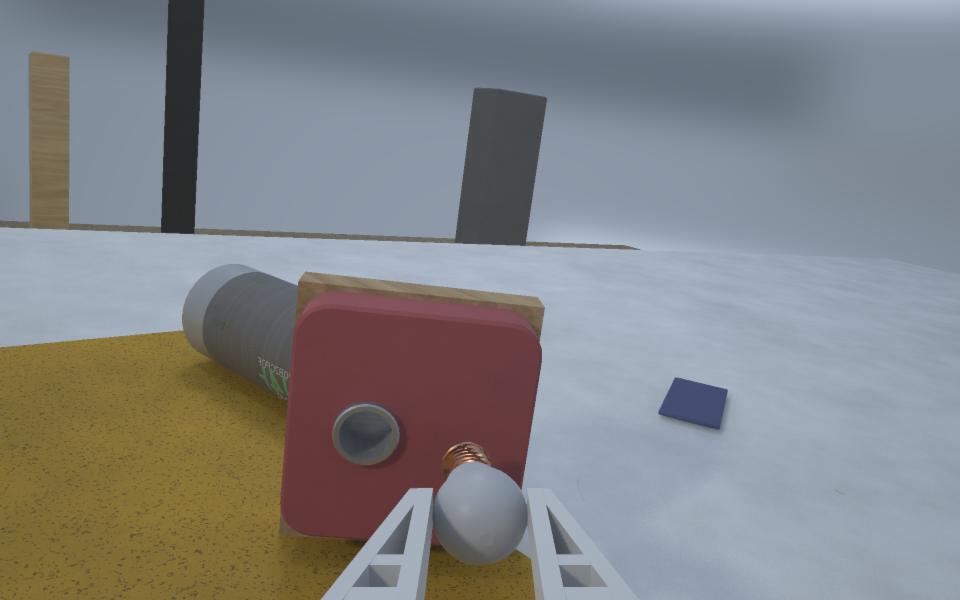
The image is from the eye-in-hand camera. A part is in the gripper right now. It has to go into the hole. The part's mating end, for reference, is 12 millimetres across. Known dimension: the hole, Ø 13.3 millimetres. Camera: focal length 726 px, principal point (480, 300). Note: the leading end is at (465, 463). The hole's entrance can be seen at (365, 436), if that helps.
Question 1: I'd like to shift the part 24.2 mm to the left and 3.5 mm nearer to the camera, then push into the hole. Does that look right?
No. Swing the part's tail end 3 degrees to the left, pivoting on its leading end. Then make that move, and slide it straight in.
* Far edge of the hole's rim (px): (366, 460)
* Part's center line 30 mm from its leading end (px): (483, 527)
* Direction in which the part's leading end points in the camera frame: [-0.14, -0.21, 0.97]
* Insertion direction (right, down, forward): [-0.09, -0.24, 0.97]
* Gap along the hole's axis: 9.1 mm
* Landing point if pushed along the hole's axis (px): (463, 447)
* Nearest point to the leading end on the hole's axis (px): (363, 452)
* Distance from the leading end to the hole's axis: 24.5 mm
